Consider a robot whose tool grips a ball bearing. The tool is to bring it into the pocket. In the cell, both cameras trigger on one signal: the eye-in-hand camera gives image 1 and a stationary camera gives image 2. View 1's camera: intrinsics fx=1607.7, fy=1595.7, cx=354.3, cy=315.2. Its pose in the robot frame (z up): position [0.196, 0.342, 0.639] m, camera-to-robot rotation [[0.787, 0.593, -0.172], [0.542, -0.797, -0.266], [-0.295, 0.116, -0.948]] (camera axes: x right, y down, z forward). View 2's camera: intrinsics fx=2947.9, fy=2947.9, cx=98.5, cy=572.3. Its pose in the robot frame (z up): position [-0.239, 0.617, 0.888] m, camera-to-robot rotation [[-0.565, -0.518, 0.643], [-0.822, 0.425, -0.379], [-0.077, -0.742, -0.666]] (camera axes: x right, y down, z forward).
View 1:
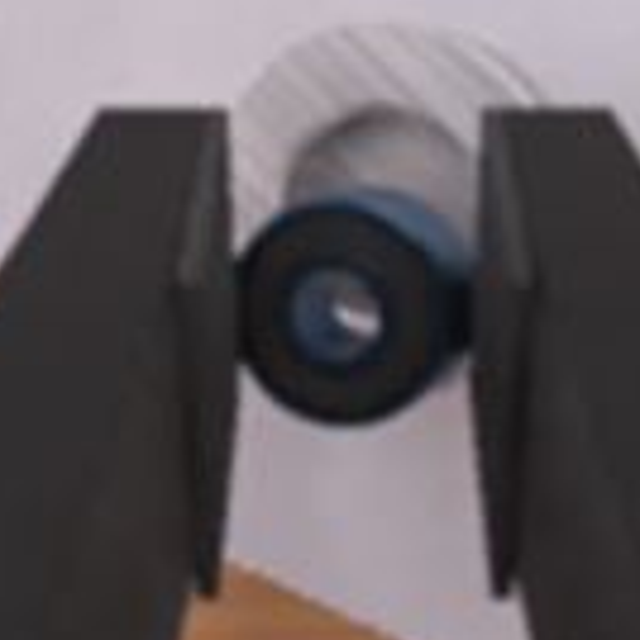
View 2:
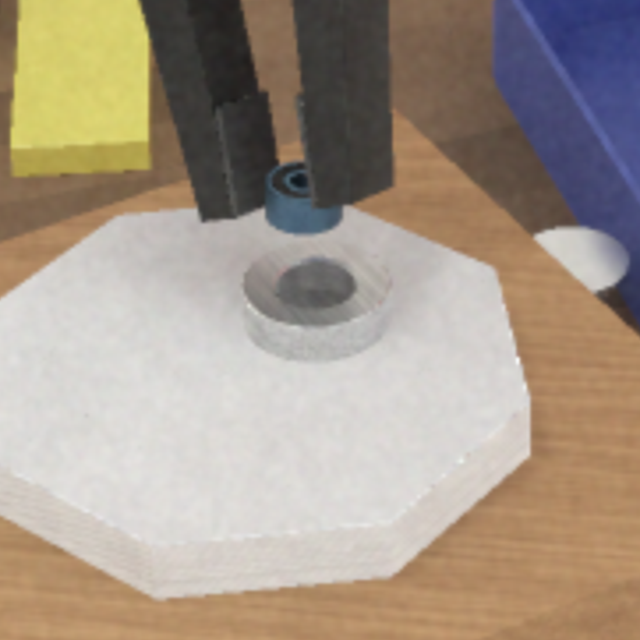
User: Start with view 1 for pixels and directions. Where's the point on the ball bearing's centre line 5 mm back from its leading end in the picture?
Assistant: (350, 307)
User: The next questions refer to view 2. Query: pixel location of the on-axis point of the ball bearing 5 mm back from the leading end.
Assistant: (304, 193)
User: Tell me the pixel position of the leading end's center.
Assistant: (303, 213)
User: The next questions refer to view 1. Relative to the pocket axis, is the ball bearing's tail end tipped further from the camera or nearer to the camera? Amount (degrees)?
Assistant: Further, 3°
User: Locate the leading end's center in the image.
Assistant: (373, 296)
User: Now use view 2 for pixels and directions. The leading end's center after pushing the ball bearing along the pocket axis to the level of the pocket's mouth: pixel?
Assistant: (305, 266)
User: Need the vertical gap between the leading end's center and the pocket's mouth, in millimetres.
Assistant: 13.6 mm
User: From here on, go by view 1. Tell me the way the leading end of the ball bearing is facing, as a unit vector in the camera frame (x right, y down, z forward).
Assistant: [0.33, -0.17, 0.93]
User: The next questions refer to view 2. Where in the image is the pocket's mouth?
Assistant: (315, 282)
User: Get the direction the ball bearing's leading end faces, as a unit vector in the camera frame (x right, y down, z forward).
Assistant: [0.02, 0.77, 0.64]
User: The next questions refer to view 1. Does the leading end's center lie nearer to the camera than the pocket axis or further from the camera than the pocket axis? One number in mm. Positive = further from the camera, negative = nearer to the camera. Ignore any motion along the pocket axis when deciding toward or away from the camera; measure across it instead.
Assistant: -2.3
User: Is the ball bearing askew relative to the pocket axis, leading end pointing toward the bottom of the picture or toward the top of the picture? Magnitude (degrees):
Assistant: Up, 3°
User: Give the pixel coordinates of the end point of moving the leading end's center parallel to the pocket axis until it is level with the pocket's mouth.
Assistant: (420, 279)
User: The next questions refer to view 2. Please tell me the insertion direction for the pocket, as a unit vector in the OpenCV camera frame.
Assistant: [0.08, 0.74, 0.67]
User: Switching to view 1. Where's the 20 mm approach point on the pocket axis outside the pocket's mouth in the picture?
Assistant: (295, 232)
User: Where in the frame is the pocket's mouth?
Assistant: (375, 216)
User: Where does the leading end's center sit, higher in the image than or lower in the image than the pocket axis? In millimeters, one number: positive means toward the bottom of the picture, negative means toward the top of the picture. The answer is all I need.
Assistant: 6.0
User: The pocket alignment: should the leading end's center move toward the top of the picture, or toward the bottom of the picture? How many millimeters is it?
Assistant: Up, 6.0 mm
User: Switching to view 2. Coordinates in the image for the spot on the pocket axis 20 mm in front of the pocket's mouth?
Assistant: (312, 205)
